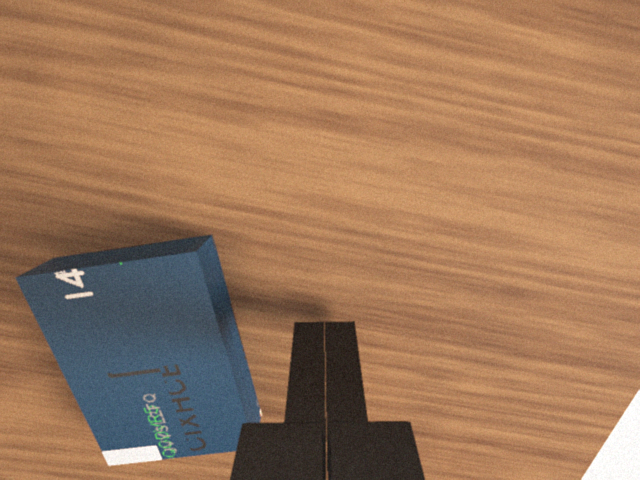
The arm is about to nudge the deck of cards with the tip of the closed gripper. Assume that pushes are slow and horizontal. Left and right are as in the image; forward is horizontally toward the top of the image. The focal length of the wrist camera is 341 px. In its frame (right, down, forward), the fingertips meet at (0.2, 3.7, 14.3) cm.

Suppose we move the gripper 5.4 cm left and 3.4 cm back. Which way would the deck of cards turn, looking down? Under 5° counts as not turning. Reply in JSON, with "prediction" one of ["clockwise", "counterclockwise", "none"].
{"prediction": "clockwise"}

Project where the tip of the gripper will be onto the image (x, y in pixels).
(204, 393)

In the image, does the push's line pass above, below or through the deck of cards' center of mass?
Below it

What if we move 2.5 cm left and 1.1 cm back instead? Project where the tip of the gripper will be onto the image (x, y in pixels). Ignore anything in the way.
(265, 350)
